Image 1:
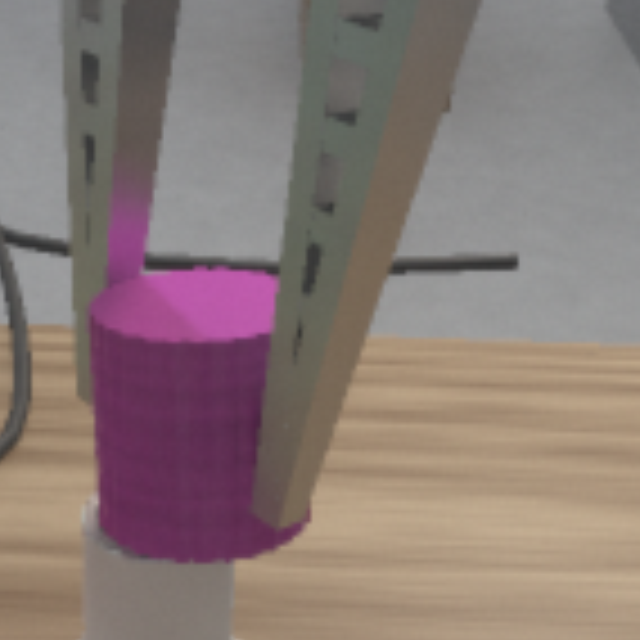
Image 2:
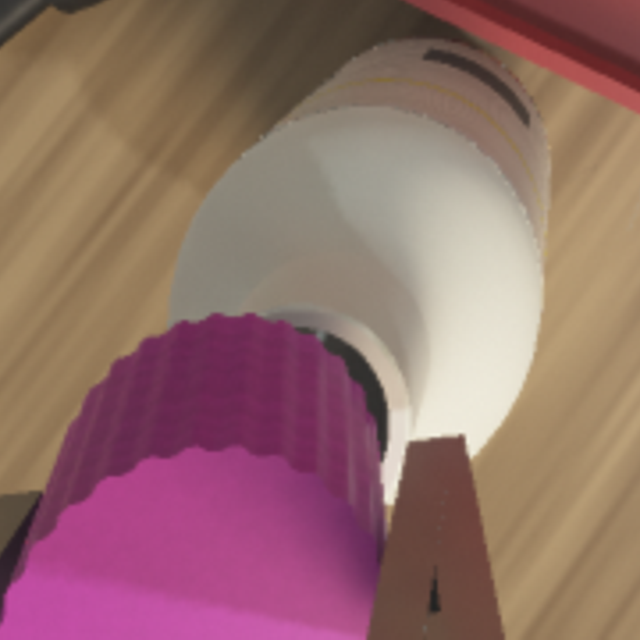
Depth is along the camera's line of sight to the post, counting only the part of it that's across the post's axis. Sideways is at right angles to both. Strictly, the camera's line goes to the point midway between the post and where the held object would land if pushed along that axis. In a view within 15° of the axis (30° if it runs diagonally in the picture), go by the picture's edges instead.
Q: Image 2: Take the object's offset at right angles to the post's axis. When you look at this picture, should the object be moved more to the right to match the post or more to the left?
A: right
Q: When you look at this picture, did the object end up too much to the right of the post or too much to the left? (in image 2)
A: left
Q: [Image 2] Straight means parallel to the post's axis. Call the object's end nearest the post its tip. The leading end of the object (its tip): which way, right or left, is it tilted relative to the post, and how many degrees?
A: Left, 9°
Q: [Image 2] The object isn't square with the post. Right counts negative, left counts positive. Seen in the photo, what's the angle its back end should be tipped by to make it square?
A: 9°
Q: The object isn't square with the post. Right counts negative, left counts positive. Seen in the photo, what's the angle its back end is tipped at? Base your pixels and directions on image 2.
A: -9°
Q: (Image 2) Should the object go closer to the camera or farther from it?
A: Closer
